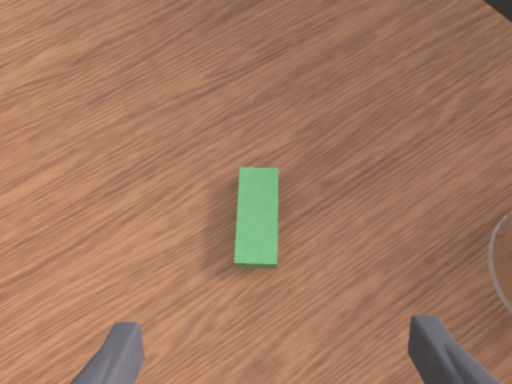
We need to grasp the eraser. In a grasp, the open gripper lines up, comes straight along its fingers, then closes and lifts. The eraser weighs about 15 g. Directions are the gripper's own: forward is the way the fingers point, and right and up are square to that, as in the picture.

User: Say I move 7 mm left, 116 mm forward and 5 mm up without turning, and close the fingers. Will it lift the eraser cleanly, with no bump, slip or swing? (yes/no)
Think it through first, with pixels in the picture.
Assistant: Open fingertips: (188, 201) and (322, 197)
Their height above the table: 14 mm
Way in: clear.
The fingers overlap it by 3 mm from their tips.
Width at the pads: 23 mm
Once gripped, the pads press on it head-on.
Weight: about 15 g
Center of mass: (257, 216)
The pads can hold that.
Answer: yes

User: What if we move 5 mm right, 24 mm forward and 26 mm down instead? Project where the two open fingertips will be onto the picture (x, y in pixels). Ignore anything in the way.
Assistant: (183, 353) and (391, 349)

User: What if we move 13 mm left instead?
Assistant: (101, 341) and (365, 335)

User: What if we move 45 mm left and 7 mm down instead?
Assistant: (1, 362) and (258, 356)

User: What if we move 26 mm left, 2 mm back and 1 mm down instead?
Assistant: (55, 347) and (322, 341)

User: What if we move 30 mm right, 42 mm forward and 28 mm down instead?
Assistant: (250, 328) and (437, 324)

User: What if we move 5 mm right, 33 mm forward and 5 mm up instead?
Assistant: (179, 269) and (388, 264)

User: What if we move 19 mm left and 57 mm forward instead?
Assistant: (139, 255) and (316, 250)
